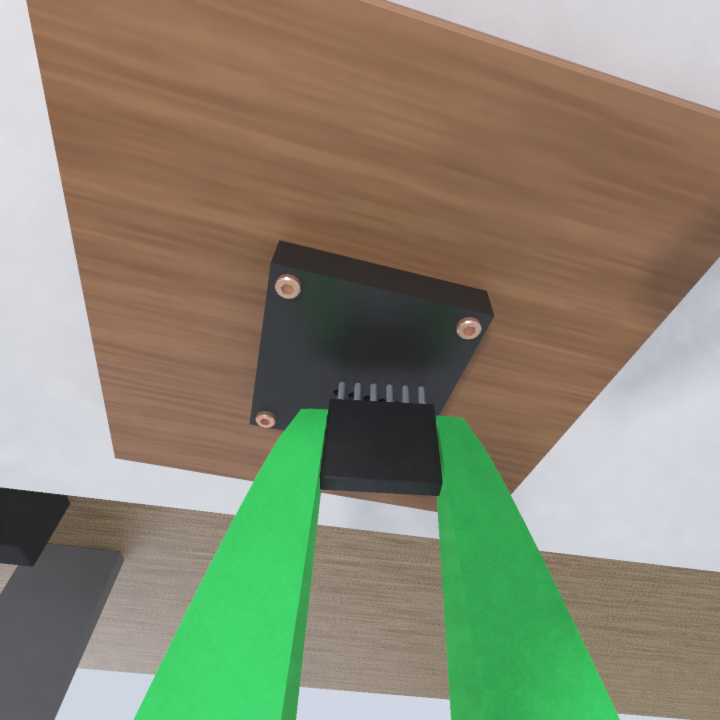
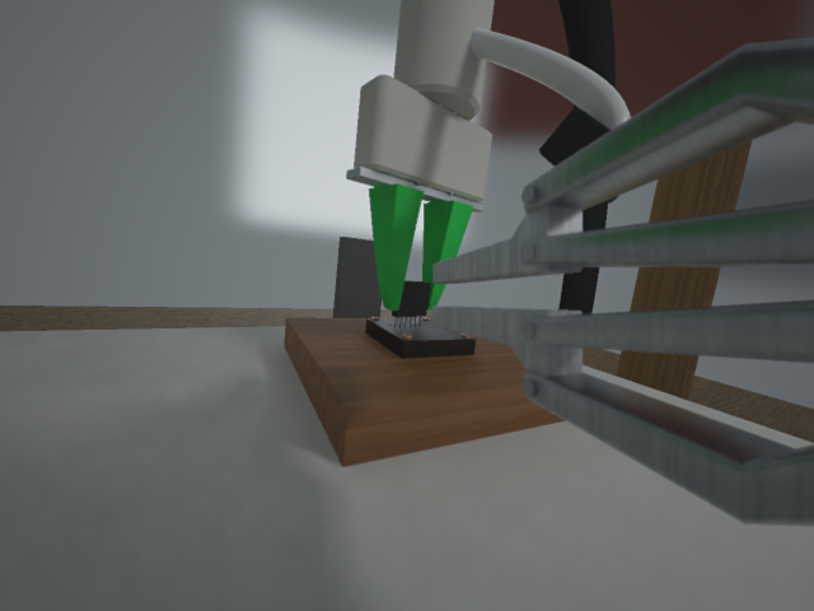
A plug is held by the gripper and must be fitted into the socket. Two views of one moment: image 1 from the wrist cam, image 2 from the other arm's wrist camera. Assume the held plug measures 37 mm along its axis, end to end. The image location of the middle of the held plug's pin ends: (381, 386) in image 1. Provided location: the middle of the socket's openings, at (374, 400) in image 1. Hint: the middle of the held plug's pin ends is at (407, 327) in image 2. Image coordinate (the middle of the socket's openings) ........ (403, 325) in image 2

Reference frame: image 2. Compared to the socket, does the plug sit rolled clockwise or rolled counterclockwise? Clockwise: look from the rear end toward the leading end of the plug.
counterclockwise

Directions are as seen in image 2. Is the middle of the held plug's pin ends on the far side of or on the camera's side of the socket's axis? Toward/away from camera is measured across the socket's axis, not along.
camera's side

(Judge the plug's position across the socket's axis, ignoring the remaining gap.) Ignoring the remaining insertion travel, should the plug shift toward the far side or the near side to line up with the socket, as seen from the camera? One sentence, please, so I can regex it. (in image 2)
It should shift toward the far side.

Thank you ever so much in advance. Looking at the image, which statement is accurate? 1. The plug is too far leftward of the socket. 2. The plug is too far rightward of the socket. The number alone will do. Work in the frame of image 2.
2

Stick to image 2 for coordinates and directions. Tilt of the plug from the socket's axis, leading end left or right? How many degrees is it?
left, 1°
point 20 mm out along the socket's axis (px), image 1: (373, 450)
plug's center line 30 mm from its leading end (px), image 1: (380, 464)
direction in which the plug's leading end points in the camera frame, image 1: [0.03, -0.64, 0.77]
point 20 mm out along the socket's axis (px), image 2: (406, 301)
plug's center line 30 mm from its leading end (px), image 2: (412, 290)
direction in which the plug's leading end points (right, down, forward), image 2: [-0.12, 0.98, 0.15]
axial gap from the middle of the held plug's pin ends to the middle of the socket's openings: 0 mm
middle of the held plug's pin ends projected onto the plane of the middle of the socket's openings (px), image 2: (407, 327)
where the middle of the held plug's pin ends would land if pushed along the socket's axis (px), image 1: (381, 385)
